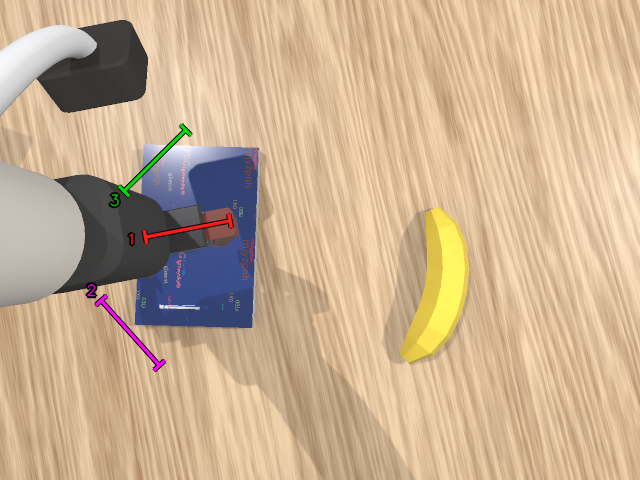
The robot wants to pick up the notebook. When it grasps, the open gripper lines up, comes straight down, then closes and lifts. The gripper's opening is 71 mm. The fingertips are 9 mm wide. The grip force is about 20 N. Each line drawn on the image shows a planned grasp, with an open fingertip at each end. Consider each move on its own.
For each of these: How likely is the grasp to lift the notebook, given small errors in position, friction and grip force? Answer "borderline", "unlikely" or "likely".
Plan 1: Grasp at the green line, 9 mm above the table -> unlikely
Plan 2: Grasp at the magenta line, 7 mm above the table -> unlikely
